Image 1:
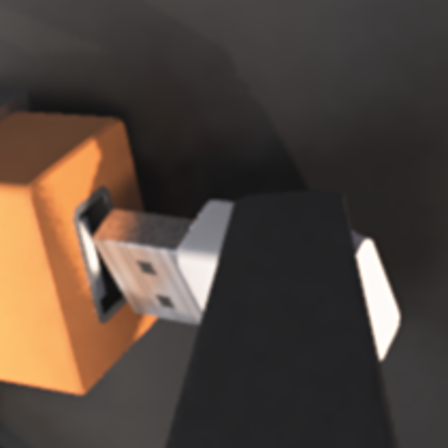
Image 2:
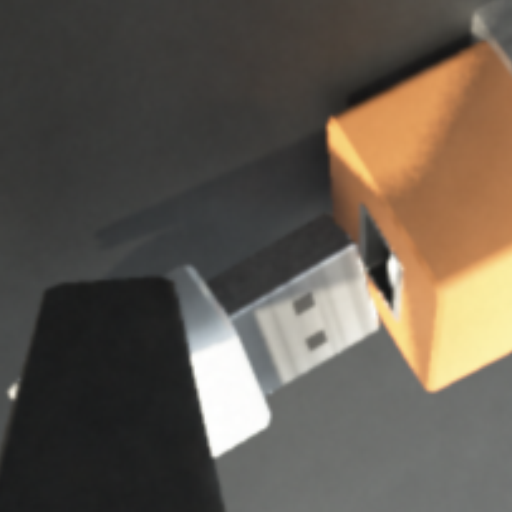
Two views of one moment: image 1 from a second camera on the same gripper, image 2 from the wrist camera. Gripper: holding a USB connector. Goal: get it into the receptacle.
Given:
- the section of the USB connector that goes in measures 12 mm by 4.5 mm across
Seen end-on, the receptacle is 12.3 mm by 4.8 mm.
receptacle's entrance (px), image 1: (103, 255)
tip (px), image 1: (123, 261)
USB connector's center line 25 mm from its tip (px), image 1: (329, 295)
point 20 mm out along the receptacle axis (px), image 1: (268, 275)
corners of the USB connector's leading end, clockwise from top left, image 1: (112, 207), (154, 282), (133, 313), (90, 238)
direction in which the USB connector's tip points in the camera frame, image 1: [-0.86, -0.09, 0.50]
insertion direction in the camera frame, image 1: [-0.89, -0.06, 0.45]
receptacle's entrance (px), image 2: (380, 264)
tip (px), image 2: (355, 270)
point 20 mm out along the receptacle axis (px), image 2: (167, 373)
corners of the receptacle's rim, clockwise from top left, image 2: (365, 211), (396, 260), (394, 313), (366, 268)
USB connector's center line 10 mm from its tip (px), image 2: (252, 330)
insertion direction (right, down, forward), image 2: [0.89, -0.45, 0.05]
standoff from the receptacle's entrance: 2.2 mm
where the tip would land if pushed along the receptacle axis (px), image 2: (378, 258)
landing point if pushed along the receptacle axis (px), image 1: (106, 259)
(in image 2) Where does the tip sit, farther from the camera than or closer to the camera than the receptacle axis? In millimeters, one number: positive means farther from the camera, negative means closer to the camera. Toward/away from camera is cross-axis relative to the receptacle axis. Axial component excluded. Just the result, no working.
-0.5
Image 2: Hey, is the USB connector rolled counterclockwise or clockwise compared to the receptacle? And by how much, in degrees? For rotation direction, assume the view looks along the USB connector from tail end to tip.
counterclockwise, 18°
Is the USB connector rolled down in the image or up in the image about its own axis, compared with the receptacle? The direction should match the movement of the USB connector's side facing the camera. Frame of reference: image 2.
up
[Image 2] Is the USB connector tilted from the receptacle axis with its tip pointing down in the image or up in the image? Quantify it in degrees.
up, 3°
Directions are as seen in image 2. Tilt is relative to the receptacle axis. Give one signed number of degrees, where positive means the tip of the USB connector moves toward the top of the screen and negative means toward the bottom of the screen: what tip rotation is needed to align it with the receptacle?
-3
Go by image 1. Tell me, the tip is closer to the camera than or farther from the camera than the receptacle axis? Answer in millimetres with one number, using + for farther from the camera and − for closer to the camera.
0.6
